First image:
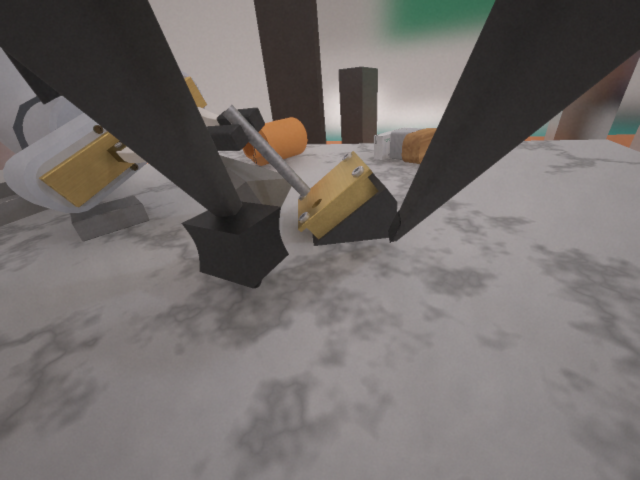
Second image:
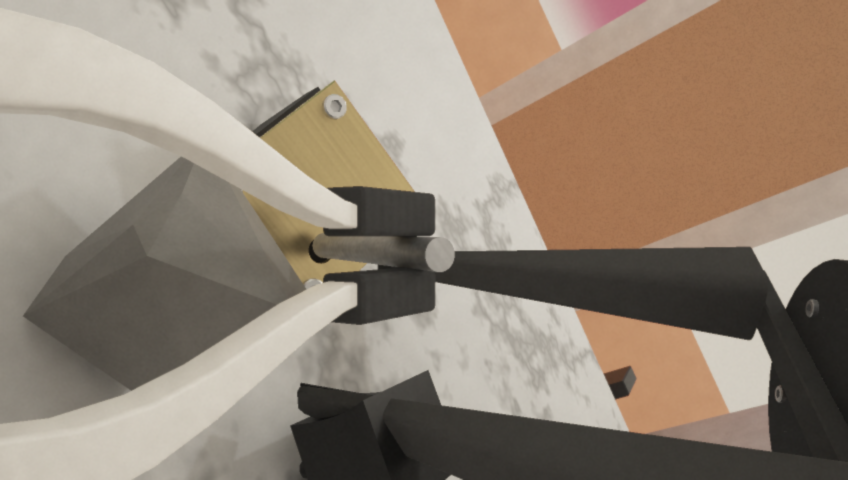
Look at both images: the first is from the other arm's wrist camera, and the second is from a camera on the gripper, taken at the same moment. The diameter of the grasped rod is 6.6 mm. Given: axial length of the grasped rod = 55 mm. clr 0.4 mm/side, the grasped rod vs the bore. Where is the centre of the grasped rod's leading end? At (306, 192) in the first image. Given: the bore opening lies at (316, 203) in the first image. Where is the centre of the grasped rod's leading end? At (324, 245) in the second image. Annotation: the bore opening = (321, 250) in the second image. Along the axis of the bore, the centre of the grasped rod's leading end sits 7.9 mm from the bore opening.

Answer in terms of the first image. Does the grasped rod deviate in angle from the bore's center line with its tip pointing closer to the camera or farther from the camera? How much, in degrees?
2 deg farther
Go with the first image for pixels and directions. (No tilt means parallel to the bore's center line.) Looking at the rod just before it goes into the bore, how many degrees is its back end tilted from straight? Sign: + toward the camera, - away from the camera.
+2°
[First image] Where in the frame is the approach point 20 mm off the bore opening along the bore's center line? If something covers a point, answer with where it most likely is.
(291, 177)
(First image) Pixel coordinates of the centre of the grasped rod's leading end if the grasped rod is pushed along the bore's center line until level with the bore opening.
(315, 202)
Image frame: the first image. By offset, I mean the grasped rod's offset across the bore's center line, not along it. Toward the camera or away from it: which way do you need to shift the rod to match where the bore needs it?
Toward
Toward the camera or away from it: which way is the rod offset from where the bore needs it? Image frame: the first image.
Away
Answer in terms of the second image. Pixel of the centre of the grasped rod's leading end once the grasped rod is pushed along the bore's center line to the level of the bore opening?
(313, 244)
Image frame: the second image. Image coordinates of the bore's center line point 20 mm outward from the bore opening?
(350, 252)
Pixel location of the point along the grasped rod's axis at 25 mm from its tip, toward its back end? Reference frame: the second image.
(367, 248)
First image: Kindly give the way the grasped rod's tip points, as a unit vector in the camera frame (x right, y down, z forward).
[0.65, 0.63, 0.43]
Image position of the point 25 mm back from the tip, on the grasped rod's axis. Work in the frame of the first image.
(273, 158)
